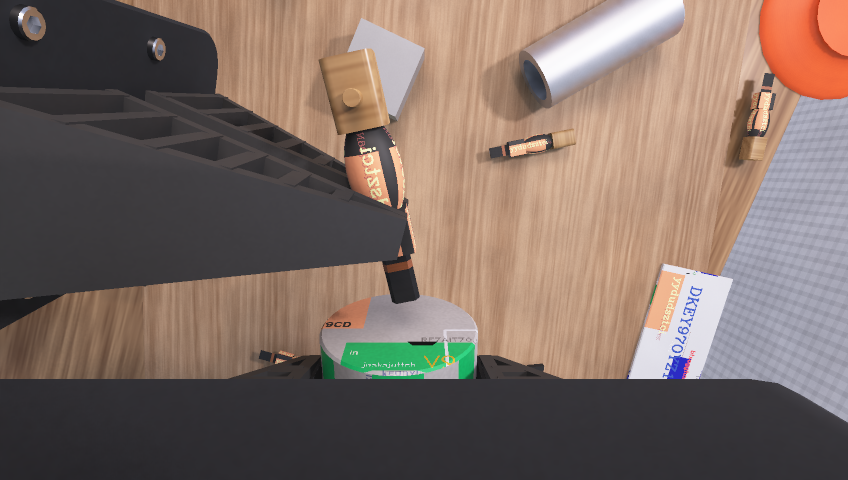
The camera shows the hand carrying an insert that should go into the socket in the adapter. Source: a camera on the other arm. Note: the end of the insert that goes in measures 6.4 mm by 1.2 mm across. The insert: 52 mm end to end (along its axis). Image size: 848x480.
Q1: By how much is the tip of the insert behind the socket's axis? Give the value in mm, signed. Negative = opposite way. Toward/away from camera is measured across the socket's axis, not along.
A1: -0.2
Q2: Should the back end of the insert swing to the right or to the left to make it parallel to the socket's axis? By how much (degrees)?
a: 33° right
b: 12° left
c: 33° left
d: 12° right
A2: d
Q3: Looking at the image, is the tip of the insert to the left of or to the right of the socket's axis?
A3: Left
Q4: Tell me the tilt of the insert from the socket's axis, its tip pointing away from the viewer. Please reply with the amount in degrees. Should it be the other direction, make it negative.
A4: -1
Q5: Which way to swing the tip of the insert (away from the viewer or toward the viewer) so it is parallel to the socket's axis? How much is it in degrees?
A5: 1° away
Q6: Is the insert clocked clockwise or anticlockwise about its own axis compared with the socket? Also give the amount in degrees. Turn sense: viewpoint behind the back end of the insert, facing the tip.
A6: 1° anticlockwise
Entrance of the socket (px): [422, 343]
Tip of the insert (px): [406, 301]
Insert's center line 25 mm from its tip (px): [380, 192]
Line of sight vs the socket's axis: 58°
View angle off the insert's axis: 66°
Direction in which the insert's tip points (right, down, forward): [0.20, 0.93, 0.30]
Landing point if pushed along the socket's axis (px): [406, 344]
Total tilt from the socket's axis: 12°
